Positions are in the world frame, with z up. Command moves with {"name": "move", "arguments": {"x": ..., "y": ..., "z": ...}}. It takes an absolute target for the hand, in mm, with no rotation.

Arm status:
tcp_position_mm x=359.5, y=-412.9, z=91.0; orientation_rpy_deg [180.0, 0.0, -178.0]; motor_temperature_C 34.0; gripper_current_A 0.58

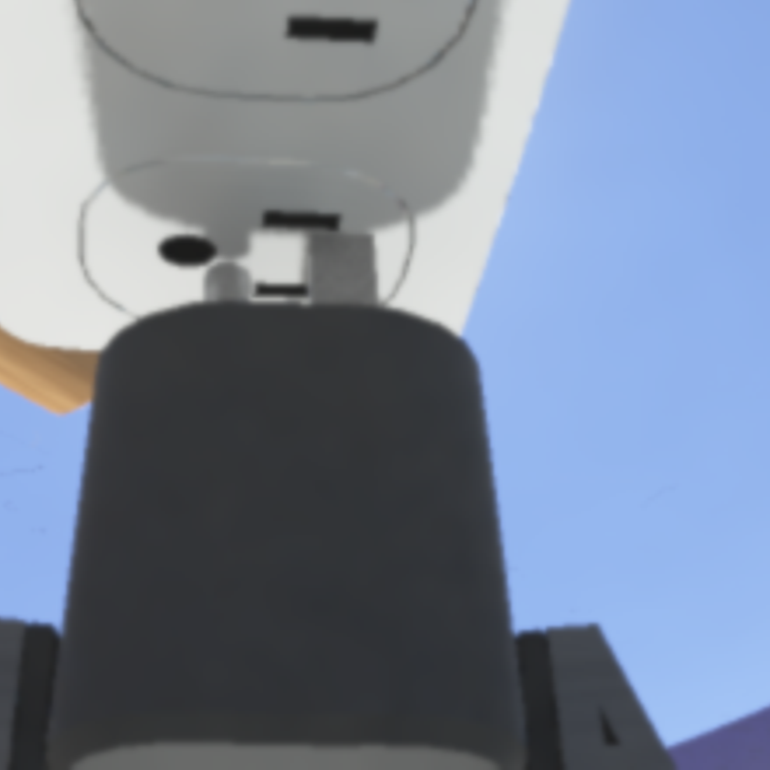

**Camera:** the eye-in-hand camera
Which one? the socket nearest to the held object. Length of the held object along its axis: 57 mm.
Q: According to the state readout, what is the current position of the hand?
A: x=359.5, y=-412.9, z=91.0

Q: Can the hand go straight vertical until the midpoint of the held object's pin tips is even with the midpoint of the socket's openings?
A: {"name": "move", "arguments": {"x": 359.5, "y": -412.9, "z": 89.2}}
